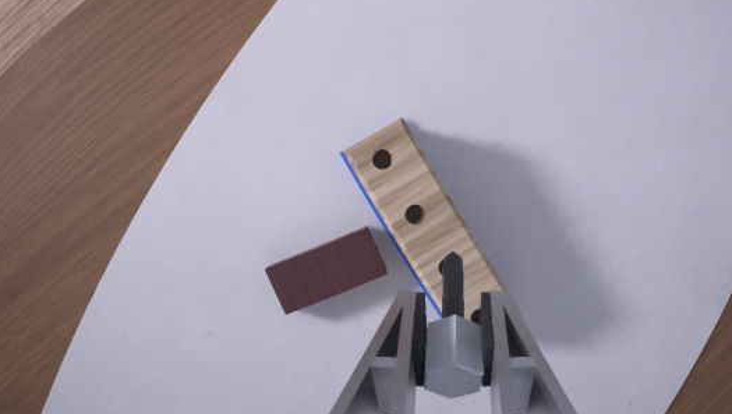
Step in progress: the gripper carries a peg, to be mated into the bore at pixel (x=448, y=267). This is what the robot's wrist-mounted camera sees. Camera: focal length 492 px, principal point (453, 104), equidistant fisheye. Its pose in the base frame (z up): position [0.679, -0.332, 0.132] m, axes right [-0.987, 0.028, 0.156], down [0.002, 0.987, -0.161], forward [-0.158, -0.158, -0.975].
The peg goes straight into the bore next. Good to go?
No. Swing the peg's back end 7° to the right and 33° toward the top of the picture, pivoting on its tip. Move the peg 4 mm to the right and 11 mm toward the bottom of the picture. Then push it straight in.
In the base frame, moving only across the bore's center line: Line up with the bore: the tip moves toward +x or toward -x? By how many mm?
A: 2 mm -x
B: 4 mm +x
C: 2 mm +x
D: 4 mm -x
D
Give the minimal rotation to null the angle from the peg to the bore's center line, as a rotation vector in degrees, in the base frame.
[33, -9, 0]
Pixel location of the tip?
(453, 253)
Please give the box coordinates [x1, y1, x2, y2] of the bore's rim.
[438, 258, 457, 277]
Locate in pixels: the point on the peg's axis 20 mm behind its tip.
(453, 303)
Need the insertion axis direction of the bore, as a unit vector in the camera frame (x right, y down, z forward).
[-0.16, 0.16, 0.97]
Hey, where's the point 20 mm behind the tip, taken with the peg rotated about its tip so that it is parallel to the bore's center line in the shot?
(465, 264)
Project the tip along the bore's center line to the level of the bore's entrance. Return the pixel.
(436, 239)
